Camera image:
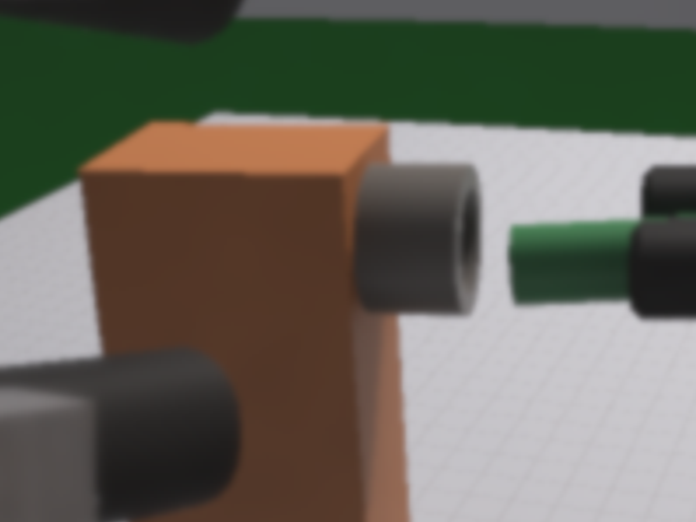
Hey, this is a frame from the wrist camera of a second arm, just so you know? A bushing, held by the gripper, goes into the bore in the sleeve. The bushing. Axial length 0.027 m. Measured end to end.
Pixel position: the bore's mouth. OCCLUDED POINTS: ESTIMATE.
(470, 240)
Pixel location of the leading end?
(514, 265)
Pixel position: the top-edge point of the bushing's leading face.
(512, 224)
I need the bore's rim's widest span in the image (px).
91 px
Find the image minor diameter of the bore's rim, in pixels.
16 px
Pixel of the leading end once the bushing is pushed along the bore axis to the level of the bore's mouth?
(472, 264)
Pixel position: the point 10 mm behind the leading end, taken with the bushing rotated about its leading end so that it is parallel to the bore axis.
(588, 267)
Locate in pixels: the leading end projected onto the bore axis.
(512, 241)
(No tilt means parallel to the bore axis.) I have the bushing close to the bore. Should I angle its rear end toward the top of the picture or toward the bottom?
Bottom
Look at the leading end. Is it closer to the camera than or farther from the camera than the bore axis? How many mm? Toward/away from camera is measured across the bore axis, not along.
Can't tell exactly from this view: probably between 5 mm closer and 6 mm farther. A closer look or another angle would help.
